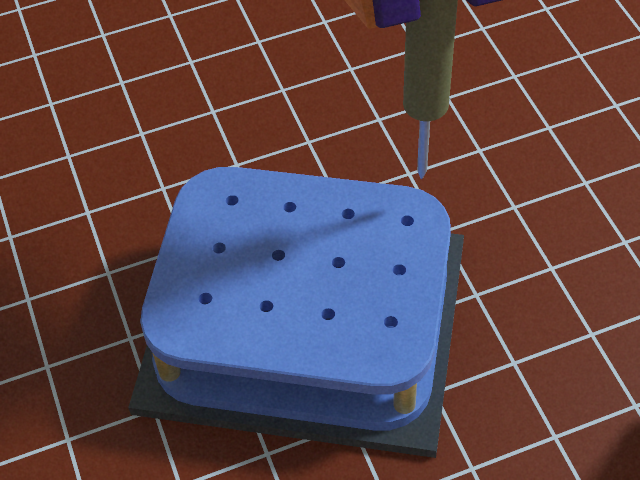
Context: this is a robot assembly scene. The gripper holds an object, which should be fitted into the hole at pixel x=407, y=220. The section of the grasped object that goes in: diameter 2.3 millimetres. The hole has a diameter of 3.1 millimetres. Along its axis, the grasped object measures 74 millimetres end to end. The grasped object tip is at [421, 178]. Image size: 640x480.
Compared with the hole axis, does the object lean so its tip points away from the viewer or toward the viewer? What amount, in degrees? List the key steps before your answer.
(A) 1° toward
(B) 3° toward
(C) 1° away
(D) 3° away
If it were straight, the object would be seen about 38° from end-on
It's seen about 37° from end-on
Its rear end leans 38 - 37 = 1° toward the viewer, so its tip points away from the viewer
Final answer: C
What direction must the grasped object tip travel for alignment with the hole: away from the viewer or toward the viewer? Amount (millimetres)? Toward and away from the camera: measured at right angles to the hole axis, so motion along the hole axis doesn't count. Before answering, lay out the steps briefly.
Tip at [421, 178], hole at [407, 220]
Gap along the axis ≈ 8.5 mm
Pushed straight in, it lands at [420, 201]
Its miss has a component of 20.0 px away from the viewer
Scale that way ≈ 3.44 px/mm
Offset = 20.0 / 3.44 = 5.8 mm
Final answer: toward, 5.8 mm
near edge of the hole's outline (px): [407, 226]
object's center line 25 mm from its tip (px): [425, 107]
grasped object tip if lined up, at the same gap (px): [408, 198]
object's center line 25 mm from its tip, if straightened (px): [425, 104]
